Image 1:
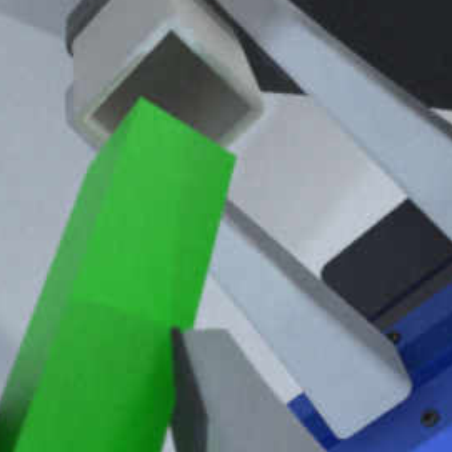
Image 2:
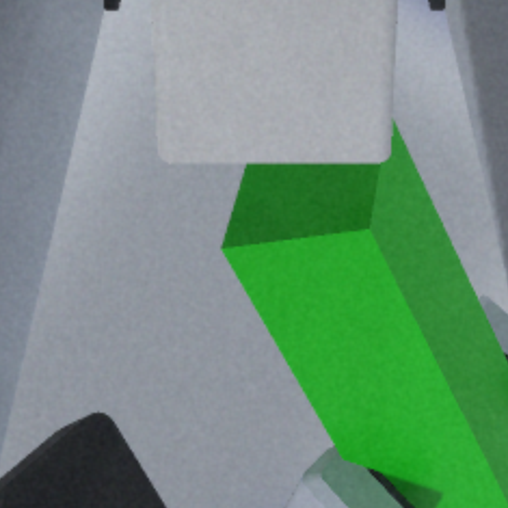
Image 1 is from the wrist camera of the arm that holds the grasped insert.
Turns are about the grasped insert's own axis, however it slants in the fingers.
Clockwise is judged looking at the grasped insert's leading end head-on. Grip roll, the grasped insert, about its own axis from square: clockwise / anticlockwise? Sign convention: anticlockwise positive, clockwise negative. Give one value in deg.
28
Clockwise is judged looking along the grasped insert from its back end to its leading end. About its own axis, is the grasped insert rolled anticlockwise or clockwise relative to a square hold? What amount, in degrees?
Clockwise, 28 deg
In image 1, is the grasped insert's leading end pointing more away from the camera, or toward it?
Away
